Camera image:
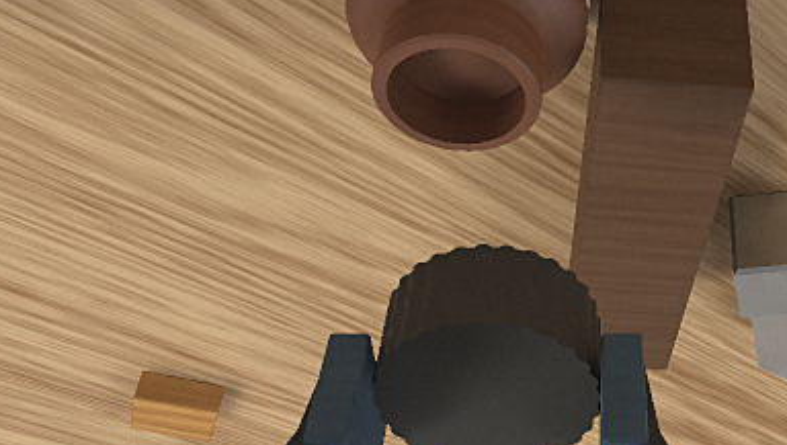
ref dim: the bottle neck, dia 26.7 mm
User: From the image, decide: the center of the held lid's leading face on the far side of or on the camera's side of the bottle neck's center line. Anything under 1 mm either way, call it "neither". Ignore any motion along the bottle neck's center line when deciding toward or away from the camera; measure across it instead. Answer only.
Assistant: far side
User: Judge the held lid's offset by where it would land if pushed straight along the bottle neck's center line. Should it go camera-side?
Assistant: Yes.
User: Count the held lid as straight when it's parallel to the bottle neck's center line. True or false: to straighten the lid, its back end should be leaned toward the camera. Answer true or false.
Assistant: false
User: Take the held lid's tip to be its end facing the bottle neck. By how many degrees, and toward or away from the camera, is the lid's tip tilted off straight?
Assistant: 14 degrees, away from the camera.
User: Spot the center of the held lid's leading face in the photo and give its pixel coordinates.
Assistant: [494, 322]
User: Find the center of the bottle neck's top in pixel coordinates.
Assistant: [456, 98]
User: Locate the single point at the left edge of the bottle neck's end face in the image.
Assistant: [373, 87]
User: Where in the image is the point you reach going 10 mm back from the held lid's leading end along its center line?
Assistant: [489, 373]
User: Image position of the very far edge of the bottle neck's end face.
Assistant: [452, 150]
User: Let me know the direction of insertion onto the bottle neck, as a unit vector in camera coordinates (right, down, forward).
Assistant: [0.03, -0.82, 0.58]
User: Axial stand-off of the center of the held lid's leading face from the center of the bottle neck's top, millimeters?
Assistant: 31 mm
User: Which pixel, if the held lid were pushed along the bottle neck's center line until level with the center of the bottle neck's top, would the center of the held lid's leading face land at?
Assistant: [509, 161]
